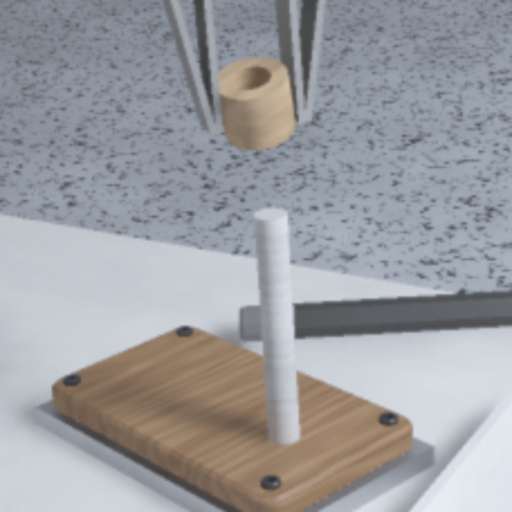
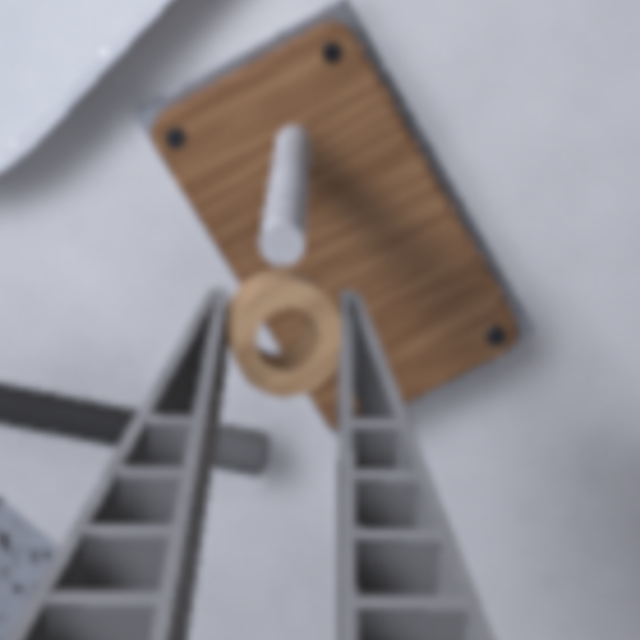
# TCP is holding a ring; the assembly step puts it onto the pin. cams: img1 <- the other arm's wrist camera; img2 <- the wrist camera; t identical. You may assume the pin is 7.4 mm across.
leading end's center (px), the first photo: (260,129)
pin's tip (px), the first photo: (270,214)
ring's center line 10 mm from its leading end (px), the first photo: (253,92)
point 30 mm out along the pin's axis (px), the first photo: (262,83)
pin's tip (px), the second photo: (282,244)
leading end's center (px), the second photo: (276,322)
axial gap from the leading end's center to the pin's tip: 18.4 mm
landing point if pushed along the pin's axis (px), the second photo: (282,271)
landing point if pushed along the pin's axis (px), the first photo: (265,207)
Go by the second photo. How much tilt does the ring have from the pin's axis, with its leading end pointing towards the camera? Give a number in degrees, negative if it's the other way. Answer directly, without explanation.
-18
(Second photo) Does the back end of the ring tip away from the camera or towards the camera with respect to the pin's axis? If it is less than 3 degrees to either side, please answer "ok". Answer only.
towards
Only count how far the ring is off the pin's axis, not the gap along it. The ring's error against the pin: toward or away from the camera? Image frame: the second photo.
Away
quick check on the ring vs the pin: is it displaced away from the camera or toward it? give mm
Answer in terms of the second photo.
away from the camera, 4.8 mm
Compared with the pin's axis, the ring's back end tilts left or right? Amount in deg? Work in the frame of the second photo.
8 degrees right
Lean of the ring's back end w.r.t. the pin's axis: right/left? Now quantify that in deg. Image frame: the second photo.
8 degrees right
